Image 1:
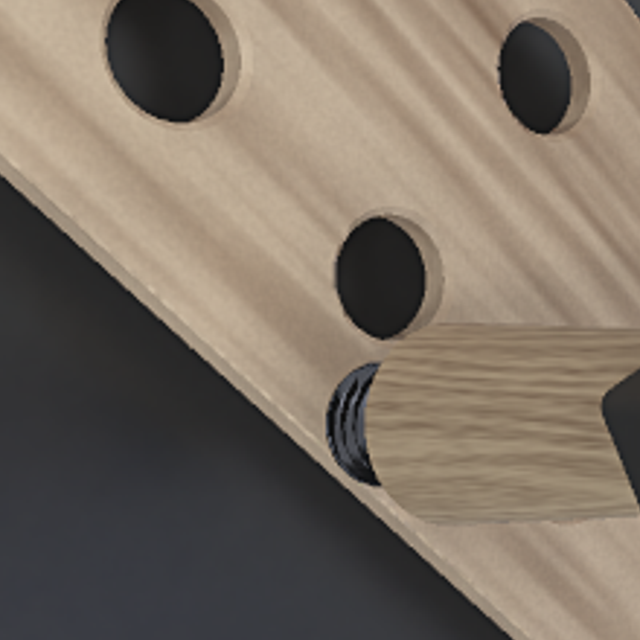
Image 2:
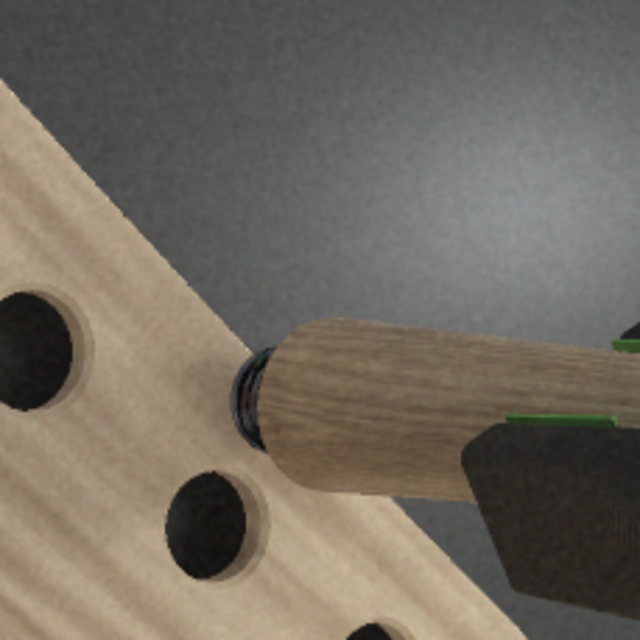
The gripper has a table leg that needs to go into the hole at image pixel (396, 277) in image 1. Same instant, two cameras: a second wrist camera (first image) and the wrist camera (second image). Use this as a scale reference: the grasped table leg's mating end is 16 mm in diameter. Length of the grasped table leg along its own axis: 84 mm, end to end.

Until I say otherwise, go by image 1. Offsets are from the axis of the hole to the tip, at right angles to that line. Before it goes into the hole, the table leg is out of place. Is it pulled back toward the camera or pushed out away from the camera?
Pulled back
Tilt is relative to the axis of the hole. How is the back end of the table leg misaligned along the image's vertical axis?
Tilted up
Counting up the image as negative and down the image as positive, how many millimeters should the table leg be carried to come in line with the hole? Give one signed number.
-18.7 mm
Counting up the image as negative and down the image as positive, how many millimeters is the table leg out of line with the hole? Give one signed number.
+18.7 mm
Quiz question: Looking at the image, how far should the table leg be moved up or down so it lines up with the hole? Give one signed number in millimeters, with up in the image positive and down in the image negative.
+18.7 mm
